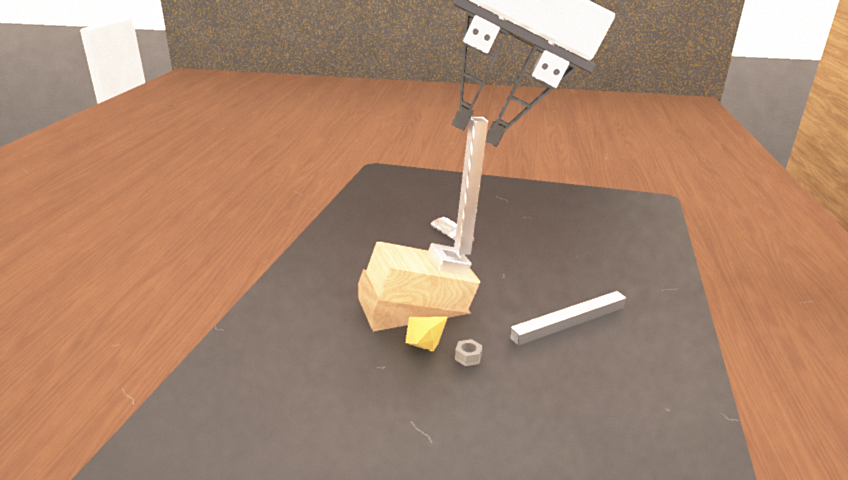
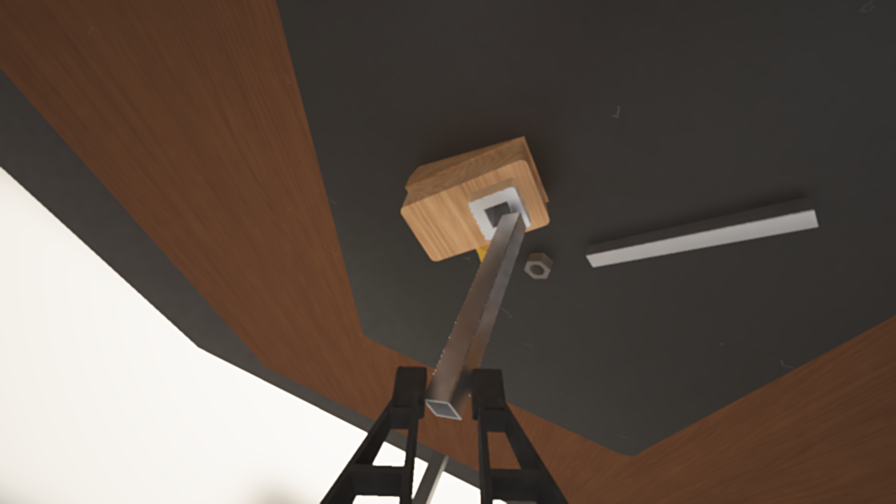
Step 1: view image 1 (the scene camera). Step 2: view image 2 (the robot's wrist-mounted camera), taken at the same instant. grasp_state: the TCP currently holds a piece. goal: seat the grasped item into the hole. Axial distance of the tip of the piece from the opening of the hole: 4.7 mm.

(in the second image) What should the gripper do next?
Swing the piece's rear end 15° right and 4° toward the camera, pivoting on its tip. Shift the piece 6.8 mm left and 1.3 mm toward the camera. Then push it straight in.
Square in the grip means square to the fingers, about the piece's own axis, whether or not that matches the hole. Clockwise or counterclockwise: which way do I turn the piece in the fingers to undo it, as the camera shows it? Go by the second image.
clockwise
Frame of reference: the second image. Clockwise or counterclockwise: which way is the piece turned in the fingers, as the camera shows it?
counterclockwise
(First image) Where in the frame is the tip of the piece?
(462,251)
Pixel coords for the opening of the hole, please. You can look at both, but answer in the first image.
(451,253)
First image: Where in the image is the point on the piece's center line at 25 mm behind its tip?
(466,220)
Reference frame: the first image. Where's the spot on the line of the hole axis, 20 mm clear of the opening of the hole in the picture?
(461,229)
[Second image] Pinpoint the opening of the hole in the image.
(500,215)
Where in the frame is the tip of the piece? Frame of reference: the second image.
(514,221)
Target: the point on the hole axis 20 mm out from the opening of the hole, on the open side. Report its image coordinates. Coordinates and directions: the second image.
(500,238)
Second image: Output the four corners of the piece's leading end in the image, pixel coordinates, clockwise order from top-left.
(501,215), (520,212), (526,228), (508,231)
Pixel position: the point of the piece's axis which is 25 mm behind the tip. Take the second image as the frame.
(501,255)
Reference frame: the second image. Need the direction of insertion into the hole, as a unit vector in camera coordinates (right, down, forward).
[0.11, -0.61, 0.79]
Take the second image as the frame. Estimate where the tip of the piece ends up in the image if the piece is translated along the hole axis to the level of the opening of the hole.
(513,216)
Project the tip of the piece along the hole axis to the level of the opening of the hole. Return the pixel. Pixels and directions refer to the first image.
(460,257)
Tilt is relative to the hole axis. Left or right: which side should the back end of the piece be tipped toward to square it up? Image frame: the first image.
Right
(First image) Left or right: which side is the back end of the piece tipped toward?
Left
